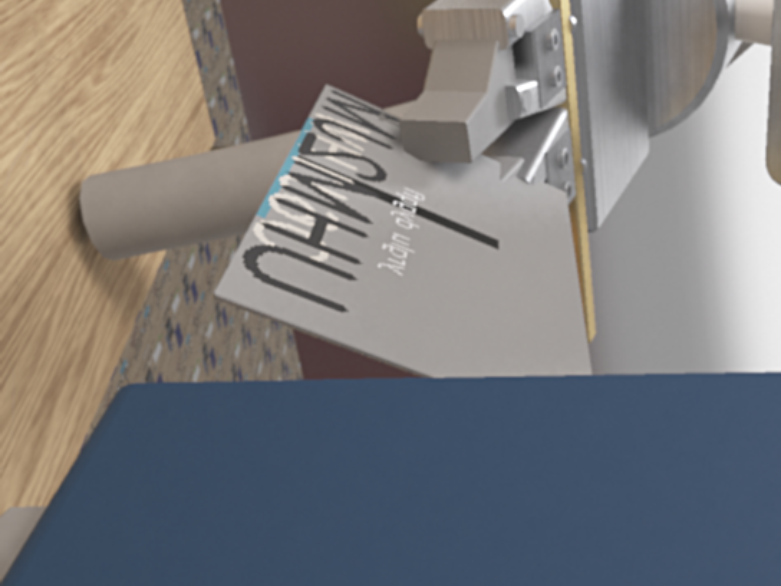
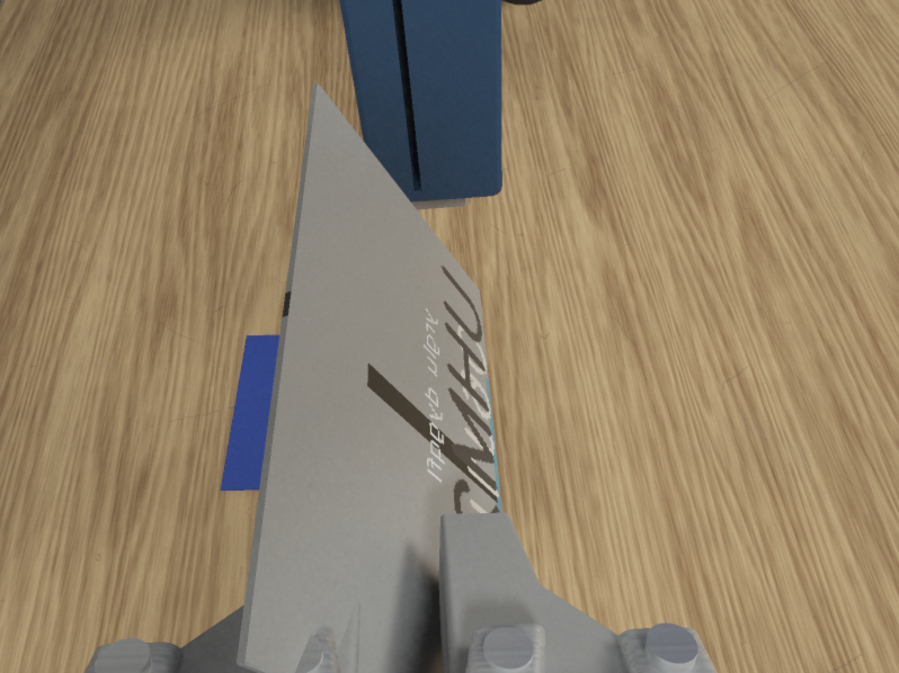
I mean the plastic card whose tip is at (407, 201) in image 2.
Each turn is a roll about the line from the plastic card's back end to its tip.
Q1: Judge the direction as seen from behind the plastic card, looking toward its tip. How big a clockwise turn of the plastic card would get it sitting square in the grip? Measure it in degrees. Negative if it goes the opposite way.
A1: 32
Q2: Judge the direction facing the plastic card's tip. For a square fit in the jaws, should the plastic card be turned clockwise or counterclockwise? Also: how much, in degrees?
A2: counterclockwise, 32°
